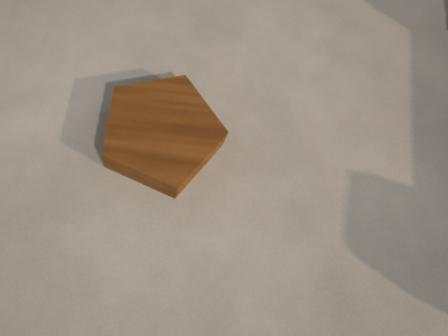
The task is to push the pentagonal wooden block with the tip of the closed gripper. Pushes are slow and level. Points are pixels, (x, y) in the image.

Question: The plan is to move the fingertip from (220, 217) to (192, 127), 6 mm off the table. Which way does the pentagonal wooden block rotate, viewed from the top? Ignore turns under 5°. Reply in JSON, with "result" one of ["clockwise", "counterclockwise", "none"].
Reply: {"result": "counterclockwise"}

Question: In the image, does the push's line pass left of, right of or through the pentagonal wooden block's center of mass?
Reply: Right of it

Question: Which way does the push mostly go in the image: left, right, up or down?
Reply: up
